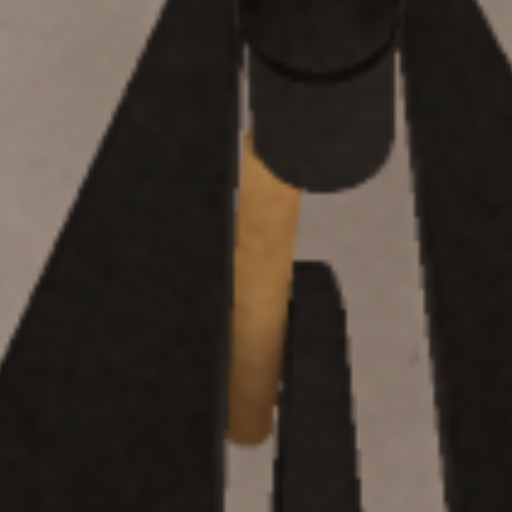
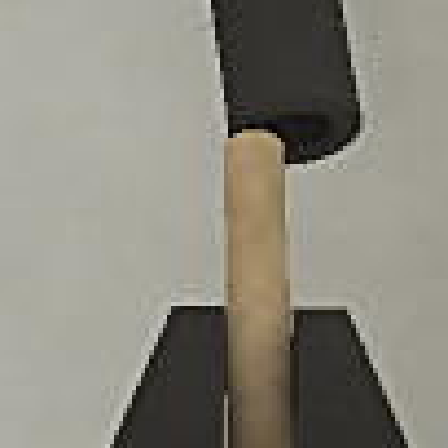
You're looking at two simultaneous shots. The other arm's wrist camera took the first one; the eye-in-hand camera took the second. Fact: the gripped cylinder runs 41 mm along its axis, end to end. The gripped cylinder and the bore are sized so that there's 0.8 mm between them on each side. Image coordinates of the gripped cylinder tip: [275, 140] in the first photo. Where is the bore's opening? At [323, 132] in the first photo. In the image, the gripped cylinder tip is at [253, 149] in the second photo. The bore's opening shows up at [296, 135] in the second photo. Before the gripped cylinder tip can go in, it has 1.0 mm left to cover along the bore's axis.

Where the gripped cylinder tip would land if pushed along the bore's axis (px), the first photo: [275, 134]
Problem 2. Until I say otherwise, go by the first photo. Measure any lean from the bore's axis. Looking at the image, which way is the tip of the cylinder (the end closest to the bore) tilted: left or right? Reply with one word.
right
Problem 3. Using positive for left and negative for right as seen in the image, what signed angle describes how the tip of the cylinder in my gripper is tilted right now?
-6°
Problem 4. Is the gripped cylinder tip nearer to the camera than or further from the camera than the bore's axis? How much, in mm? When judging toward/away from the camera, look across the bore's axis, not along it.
0.0 mm
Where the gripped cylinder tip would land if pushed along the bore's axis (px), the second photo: [252, 139]
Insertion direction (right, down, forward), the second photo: [-0.08, -0.84, 0.53]
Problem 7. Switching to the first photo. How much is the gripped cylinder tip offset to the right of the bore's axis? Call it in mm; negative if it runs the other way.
-4.2
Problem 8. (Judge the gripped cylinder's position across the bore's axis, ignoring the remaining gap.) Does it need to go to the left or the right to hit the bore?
right
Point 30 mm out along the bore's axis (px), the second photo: [345, 440]
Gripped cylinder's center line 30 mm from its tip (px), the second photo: [261, 426]
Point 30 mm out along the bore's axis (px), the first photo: [328, 294]
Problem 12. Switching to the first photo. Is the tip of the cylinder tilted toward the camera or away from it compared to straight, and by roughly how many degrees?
Away from the camera, 11°
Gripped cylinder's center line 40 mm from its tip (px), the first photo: [246, 417]
